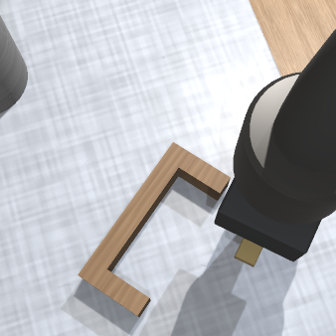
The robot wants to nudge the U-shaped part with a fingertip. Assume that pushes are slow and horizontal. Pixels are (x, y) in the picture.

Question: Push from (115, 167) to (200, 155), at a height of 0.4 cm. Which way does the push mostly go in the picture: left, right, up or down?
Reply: right

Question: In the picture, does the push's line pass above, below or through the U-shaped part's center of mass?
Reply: Above it

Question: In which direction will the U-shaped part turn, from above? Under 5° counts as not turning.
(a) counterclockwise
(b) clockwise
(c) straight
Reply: b
